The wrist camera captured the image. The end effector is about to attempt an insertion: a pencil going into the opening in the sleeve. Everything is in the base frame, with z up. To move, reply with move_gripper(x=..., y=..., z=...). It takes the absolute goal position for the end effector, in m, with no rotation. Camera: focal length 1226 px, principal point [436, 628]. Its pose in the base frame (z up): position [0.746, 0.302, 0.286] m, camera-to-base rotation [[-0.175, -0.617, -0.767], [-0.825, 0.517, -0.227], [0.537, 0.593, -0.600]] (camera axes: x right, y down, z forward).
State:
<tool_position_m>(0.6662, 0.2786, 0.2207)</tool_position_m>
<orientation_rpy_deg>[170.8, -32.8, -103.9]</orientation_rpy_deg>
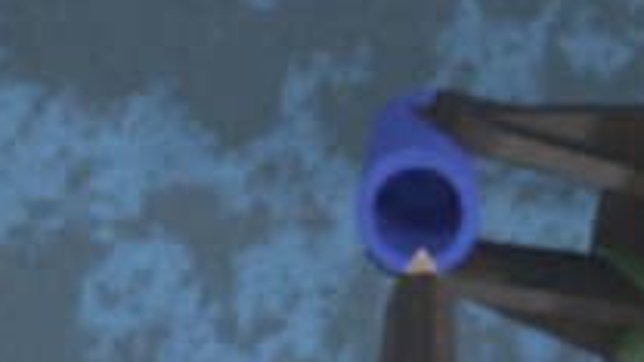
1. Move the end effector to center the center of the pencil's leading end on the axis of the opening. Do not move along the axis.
move_gripper(x=0.6679, y=0.2787, z=0.2200)
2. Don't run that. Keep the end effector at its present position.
move_gripper(x=0.6662, y=0.2786, z=0.2207)
